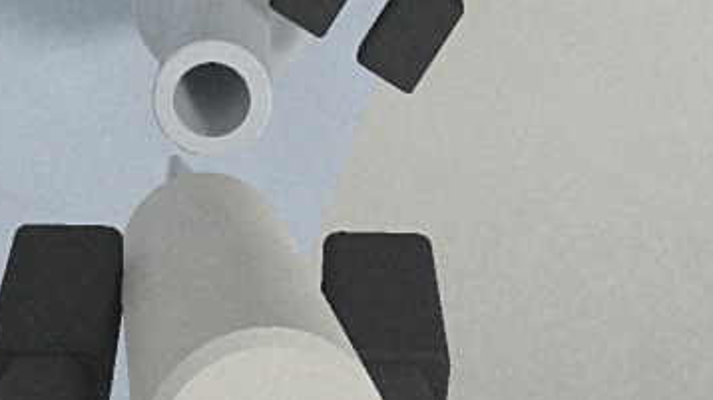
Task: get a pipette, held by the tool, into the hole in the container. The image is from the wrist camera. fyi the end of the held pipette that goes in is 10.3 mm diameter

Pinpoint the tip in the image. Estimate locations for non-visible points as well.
(175, 162)
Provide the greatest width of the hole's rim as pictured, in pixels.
78
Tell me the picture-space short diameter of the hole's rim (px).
75
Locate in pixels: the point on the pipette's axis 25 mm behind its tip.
(188, 206)
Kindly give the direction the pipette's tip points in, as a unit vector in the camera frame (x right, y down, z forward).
[-0.13, 0.02, 0.99]
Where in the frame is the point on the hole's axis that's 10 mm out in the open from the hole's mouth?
(208, 122)
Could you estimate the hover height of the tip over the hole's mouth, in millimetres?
2
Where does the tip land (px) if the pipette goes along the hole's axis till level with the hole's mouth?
(176, 158)
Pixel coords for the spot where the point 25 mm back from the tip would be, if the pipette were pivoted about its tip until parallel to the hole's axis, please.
(161, 234)
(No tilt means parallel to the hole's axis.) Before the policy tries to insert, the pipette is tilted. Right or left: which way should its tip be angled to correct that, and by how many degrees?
Right, 6 degrees
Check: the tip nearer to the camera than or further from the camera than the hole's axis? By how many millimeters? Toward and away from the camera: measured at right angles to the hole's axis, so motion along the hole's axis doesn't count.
9 mm further
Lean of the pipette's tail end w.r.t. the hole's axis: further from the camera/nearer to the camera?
nearer
